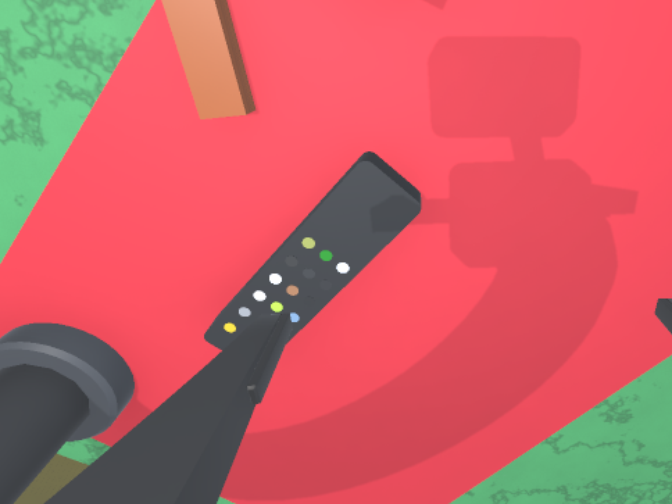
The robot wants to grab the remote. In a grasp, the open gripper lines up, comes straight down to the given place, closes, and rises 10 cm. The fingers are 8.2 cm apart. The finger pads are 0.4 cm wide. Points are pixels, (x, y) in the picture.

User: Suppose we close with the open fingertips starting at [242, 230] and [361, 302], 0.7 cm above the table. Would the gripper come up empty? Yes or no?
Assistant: No
